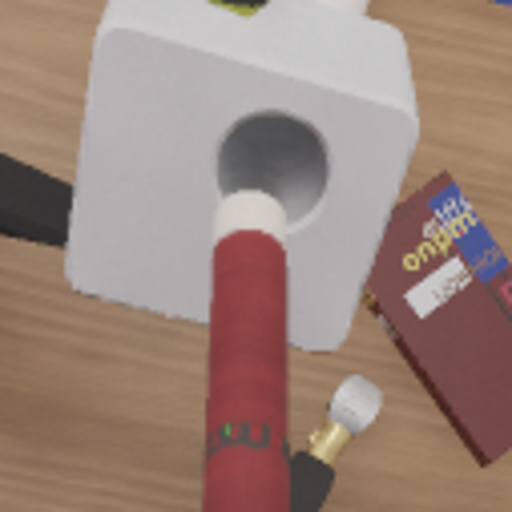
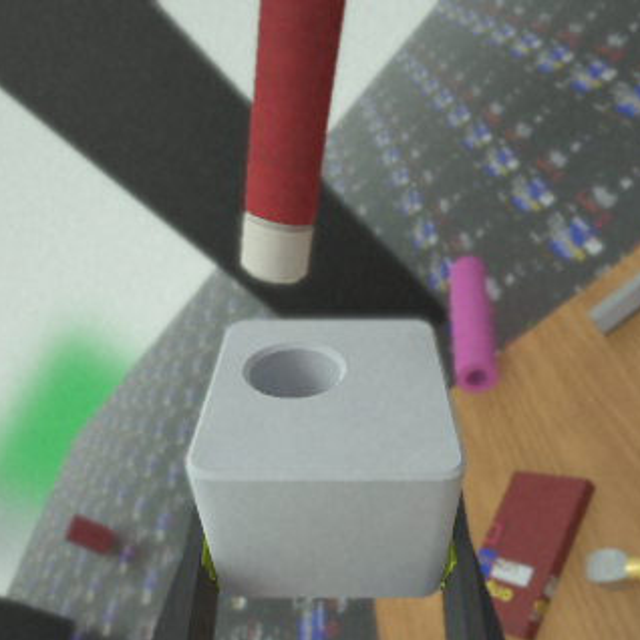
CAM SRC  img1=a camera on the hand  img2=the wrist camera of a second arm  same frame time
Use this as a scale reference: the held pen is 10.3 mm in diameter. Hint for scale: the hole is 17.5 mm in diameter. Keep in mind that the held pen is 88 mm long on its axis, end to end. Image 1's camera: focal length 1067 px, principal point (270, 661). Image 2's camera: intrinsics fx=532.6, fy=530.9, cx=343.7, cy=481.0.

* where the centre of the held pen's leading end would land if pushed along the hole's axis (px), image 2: (283, 377)
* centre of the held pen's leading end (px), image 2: (273, 272)

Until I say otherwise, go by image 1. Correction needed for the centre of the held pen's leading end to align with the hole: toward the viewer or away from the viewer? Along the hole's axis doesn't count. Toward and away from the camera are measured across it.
away
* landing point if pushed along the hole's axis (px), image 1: (254, 158)
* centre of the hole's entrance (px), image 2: (294, 368)
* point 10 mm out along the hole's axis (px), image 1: (270, 205)
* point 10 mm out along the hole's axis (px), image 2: (290, 319)
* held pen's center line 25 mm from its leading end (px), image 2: (294, 80)

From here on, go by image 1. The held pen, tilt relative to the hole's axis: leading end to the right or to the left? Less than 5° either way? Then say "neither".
neither

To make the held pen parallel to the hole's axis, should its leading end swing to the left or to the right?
right
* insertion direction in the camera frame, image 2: [0.00, 0.71, 0.70]
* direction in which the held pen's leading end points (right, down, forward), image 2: [-0.19, 0.75, 0.63]
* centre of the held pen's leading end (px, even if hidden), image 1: (250, 218)
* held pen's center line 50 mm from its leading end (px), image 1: (246, 497)

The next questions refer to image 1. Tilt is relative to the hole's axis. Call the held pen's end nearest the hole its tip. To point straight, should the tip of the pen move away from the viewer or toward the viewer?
away

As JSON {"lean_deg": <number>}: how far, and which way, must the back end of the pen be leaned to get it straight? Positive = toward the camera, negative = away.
{"lean_deg": 12}
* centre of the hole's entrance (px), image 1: (272, 175)
